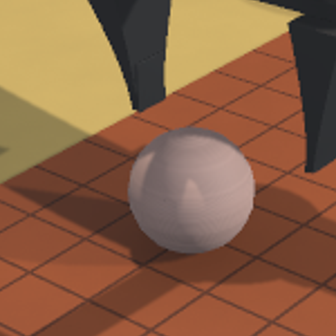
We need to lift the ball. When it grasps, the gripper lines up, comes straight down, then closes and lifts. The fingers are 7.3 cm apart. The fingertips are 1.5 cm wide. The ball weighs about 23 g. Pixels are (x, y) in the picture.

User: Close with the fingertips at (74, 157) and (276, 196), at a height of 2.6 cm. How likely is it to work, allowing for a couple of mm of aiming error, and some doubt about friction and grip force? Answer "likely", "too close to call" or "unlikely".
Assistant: too close to call
